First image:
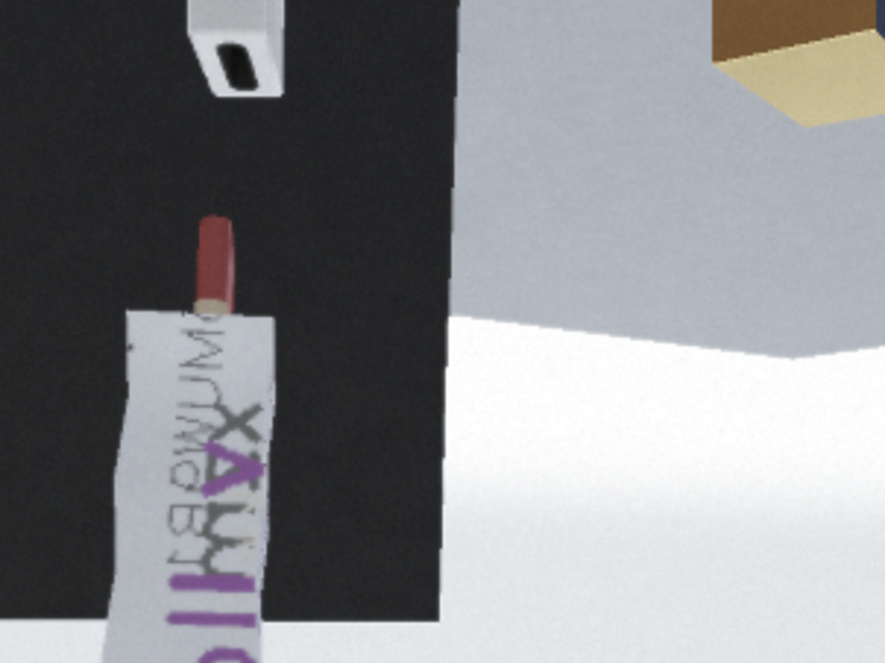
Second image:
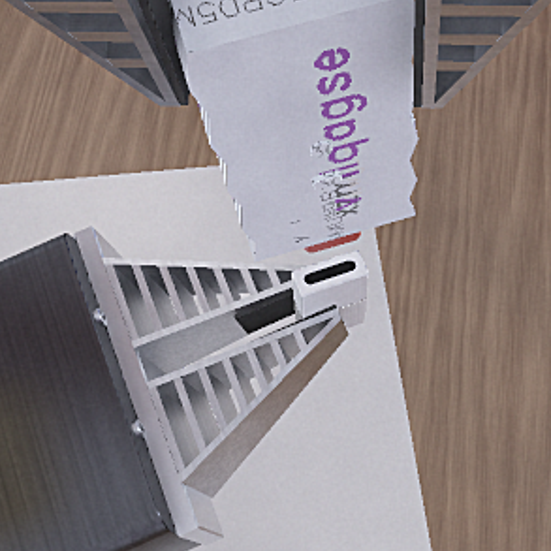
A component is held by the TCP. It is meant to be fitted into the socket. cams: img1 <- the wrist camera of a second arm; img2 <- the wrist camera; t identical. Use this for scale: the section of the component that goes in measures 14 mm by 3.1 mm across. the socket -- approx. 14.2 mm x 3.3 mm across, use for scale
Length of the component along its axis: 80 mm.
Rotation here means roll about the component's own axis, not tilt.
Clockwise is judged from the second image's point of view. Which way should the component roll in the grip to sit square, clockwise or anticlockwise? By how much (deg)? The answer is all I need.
clockwise, 19°
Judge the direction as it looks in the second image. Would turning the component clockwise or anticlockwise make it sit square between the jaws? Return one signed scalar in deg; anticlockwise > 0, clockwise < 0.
-19
